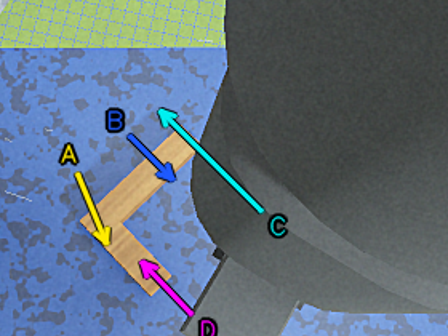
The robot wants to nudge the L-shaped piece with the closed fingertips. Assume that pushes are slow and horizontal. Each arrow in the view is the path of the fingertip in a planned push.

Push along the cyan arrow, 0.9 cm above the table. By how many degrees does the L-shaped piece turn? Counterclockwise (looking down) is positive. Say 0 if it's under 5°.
29
